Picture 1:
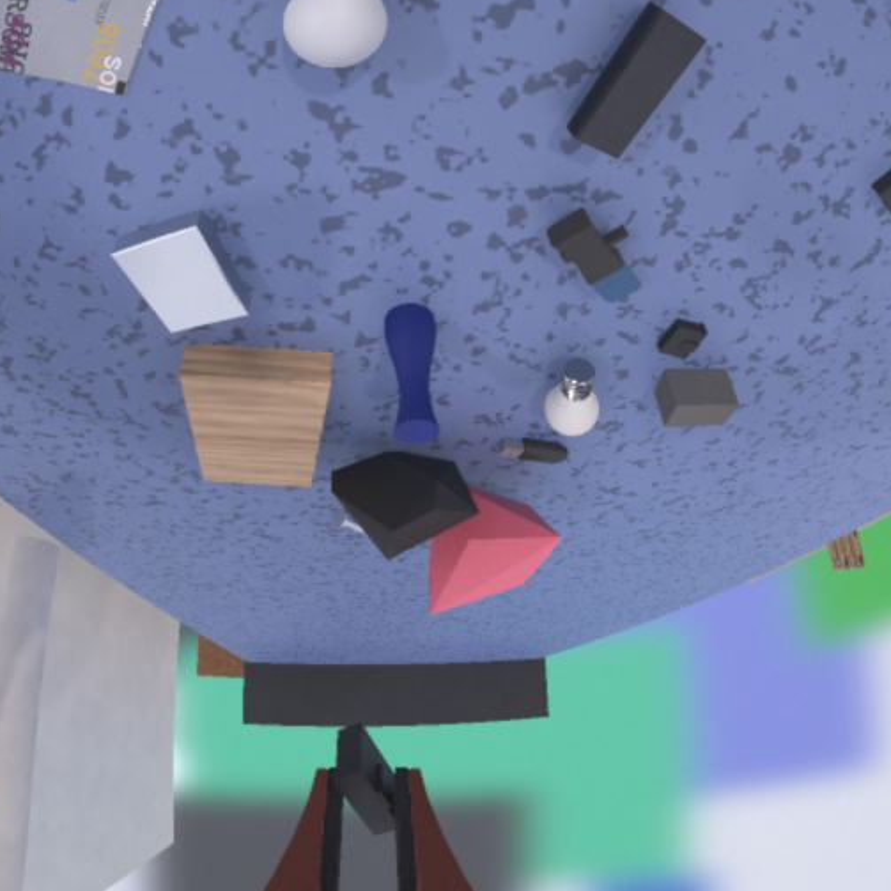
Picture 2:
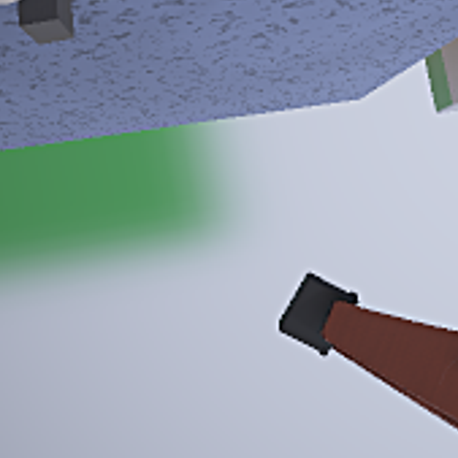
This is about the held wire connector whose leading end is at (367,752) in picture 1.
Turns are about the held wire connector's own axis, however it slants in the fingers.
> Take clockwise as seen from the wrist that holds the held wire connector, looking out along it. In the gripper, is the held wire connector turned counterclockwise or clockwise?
counterclockwise

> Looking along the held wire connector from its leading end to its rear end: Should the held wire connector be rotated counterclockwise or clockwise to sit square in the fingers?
counterclockwise
